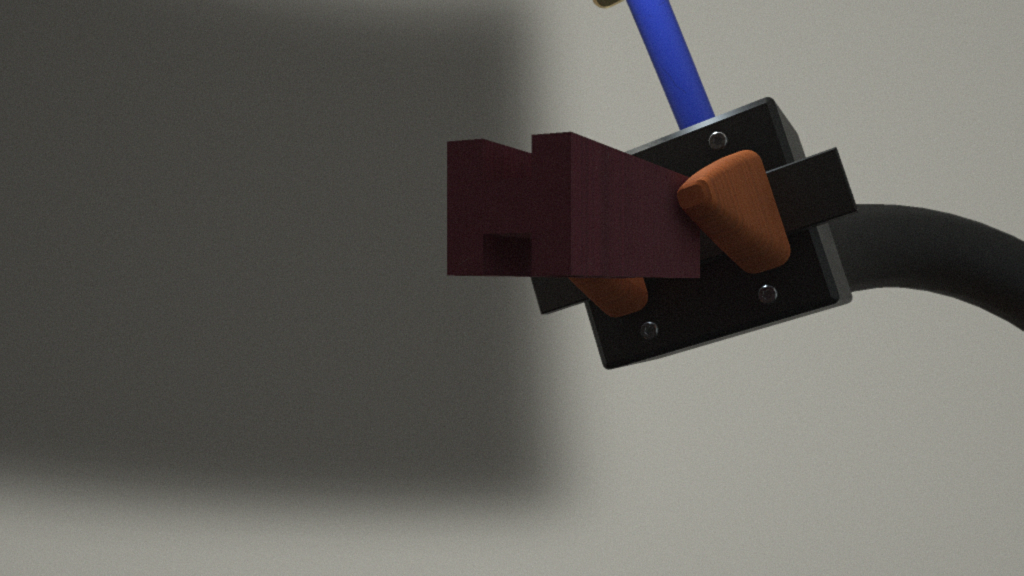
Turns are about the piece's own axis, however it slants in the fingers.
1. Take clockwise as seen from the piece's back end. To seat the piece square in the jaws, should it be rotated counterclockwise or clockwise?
Clockwise

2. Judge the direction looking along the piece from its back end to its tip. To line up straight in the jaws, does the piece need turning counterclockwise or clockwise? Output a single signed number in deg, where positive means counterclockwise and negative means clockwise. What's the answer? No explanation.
-18

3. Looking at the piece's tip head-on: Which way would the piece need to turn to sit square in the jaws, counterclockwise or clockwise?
Counterclockwise

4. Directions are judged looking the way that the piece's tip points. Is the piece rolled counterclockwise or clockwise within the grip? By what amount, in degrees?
Counterclockwise, 18°
